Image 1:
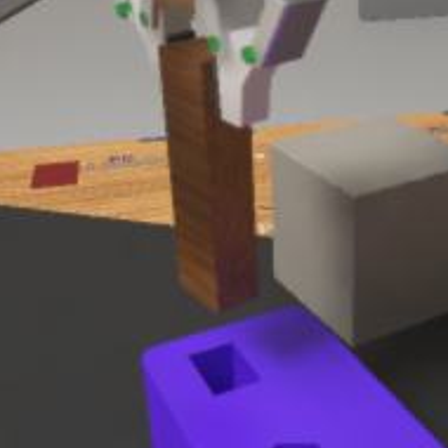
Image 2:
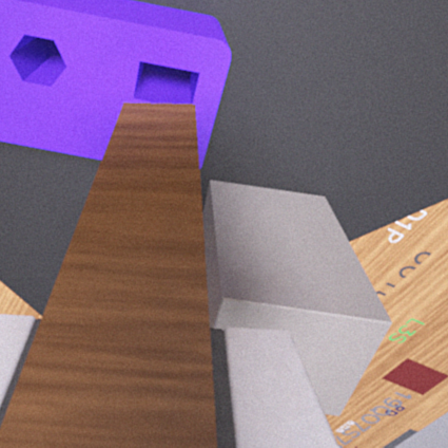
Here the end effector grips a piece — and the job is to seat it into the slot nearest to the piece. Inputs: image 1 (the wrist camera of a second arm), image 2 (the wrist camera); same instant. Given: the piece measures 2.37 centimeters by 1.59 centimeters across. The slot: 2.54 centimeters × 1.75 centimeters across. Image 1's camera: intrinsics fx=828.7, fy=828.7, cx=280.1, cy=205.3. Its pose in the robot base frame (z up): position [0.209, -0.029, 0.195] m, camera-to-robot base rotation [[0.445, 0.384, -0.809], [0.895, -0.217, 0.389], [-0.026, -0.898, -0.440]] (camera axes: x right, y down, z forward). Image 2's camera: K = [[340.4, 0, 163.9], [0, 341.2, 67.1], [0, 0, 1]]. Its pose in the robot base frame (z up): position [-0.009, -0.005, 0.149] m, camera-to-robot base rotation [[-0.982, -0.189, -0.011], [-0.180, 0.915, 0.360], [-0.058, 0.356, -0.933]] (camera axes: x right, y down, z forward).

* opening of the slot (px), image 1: (223, 367)
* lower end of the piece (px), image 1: (218, 290)
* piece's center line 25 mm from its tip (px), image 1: (214, 223)
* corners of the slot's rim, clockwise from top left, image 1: (187, 355), (232, 342), (262, 380), (214, 396)
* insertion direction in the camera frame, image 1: [0.03, 0.90, 0.44]
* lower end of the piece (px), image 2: (159, 124)
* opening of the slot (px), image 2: (165, 85)
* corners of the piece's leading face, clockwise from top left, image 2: (123, 101), (195, 103), (194, 145), (125, 143)
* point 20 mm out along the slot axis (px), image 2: (163, 107)
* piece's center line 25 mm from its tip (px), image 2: (152, 172)
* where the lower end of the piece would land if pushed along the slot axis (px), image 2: (164, 85)
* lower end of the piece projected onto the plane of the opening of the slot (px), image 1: (224, 368)
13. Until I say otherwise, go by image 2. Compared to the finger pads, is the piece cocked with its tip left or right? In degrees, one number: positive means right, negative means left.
0.2
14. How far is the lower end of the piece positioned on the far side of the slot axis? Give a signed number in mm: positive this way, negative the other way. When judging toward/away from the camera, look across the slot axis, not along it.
0
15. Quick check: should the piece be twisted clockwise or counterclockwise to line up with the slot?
clockwise
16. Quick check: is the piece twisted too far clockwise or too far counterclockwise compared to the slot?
counterclockwise
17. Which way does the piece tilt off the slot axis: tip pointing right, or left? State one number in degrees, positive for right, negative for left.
0.0
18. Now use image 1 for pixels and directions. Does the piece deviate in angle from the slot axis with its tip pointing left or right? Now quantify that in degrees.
0.0 degrees
